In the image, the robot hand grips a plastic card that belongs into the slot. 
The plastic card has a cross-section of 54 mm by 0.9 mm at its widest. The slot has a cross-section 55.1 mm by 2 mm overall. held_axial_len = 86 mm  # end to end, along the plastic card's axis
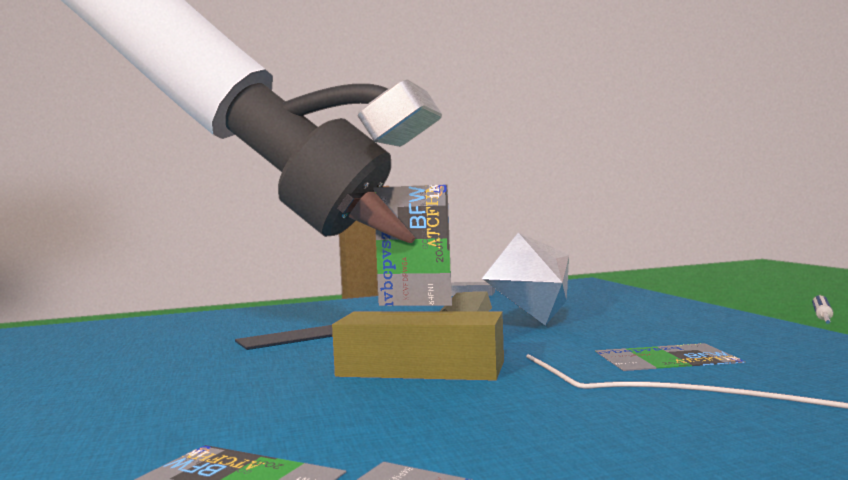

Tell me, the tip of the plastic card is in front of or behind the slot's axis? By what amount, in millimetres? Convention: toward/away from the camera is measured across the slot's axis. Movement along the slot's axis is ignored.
Can't tell exactly from this view: somewhere between 11.0 mm in front and 6.0 mm behind. I'd look again from closer, or from another side.
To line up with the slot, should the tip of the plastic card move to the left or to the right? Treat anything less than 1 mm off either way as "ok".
ok
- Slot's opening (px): [415, 314]
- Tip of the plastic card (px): [415, 305]
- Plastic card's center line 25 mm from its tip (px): [413, 271]
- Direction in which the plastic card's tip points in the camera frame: [0.04, 1.00, 0.07]
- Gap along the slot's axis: 6.5 mm
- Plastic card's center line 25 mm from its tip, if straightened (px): [413, 271]
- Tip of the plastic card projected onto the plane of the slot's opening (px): [415, 314]
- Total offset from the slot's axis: 0.0 mm
